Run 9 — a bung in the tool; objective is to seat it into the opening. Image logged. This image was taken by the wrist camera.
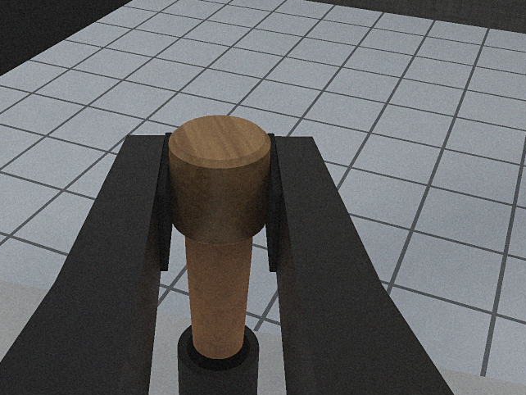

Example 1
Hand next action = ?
It's lined up and straight, so guide it straight in.
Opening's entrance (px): x=218, y=346
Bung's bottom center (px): x=218, y=340
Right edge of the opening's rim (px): x=249, y=346
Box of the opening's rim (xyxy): [186, 323, 249, 370]
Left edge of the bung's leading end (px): x=192, y=339
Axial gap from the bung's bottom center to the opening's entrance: 2 mm
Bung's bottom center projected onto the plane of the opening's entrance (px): x=218, y=346
